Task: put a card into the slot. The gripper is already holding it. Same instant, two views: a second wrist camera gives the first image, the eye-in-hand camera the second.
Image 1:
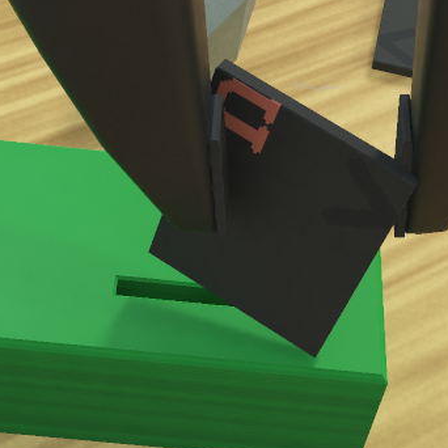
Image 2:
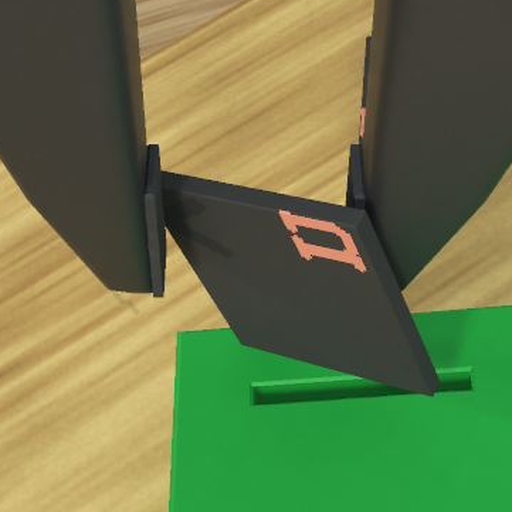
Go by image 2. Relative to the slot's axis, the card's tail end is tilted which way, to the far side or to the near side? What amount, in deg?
Near side, 1°
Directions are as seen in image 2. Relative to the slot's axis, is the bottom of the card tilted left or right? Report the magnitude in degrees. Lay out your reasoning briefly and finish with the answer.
Bottom at (336, 362)
30 mm back along its center line: (252, 207)
If it were straight, that would be at (304, 192)
The difference has a component of 53.9 px left
At about 10.57 px/mm, that's 53.9 / 10.57 = 5.1 mm
Its tail end leans asin(5.1 / 30) = 10° that way, so its bottom points right
=> Right, 10°
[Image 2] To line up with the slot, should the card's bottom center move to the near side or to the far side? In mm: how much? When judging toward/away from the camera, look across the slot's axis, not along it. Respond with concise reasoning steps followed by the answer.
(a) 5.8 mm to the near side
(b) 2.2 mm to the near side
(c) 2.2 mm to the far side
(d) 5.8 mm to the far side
Image 2: bottom at (336, 362), slot at (360, 386)
Image 1: bottom at (234, 299), slot at (214, 295)
Let g be the gap along the axis, d the offset away from image 2's camera, and s the offset to the right in image 2
s ≈ -2.1 mm
In image 2 it looks 3.0 mm out along the axis: 0.53 g + 0.85 d + 0.01 s = 3.0
In image 1 it looks -0.2 mm out along the axis: 0.59 g - 0.8 d - 0.15 s = -0.2
Solving: g = 2.1 mm, d = 2.2 mm
=> b
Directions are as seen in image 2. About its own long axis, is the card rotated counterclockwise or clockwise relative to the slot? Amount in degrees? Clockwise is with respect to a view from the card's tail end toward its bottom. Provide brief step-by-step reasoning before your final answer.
Across its bottom, its midline runs from (333, 370) to (340, 354)
Matched to the slot, that would run from (337, 370) to (336, 354)
So it's rolled about 26° clockwise
=> Clockwise, 26°
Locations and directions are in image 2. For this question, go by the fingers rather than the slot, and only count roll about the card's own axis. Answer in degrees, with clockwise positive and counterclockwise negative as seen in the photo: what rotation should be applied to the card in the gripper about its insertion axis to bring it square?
-26°
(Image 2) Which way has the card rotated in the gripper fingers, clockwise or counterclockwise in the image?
Clockwise
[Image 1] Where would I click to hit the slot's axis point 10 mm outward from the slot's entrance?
(222, 245)
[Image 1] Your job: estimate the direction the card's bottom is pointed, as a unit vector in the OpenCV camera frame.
[-0.27, 0.68, 0.68]
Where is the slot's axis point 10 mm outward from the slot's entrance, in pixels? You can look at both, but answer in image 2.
(351, 337)
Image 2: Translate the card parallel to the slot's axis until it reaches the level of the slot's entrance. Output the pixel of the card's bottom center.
(338, 372)
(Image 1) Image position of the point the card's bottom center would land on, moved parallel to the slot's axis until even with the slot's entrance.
(232, 309)
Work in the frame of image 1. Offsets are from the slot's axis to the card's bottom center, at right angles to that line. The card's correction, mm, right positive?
-2.5 mm
